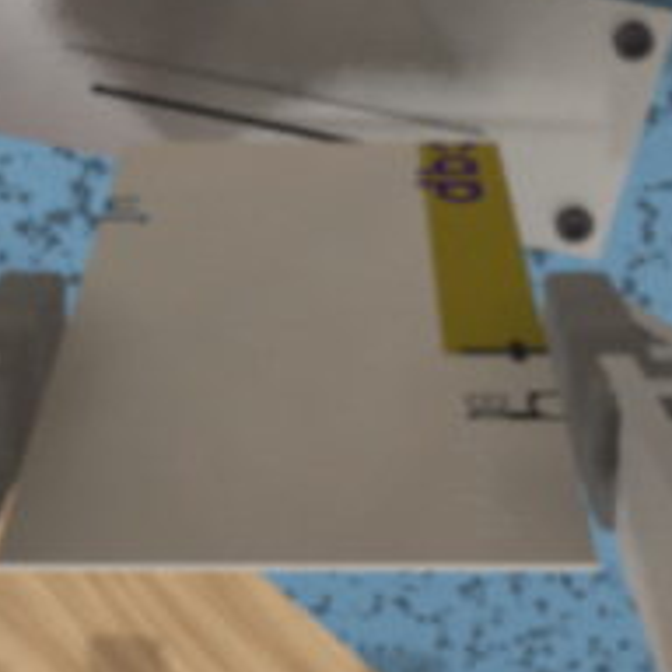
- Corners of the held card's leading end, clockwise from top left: [134, 141], [487, 141], [487, 146], [134, 146]
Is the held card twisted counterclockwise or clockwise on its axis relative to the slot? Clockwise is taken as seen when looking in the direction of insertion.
Counterclockwise
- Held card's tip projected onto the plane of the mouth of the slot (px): [314, 120]
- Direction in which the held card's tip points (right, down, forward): [0.00, -0.40, 0.92]
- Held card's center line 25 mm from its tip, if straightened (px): [299, 227]
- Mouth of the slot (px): [269, 125]
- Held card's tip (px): [311, 143]
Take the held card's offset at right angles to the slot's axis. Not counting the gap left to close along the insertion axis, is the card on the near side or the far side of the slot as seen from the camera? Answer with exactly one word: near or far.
near
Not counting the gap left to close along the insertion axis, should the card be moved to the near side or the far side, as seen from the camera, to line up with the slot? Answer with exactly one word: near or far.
far
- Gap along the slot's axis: 8.3 mm
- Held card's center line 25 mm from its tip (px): [308, 229]
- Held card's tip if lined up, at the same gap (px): [264, 149]
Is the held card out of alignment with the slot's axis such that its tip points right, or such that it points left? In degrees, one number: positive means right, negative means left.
-3
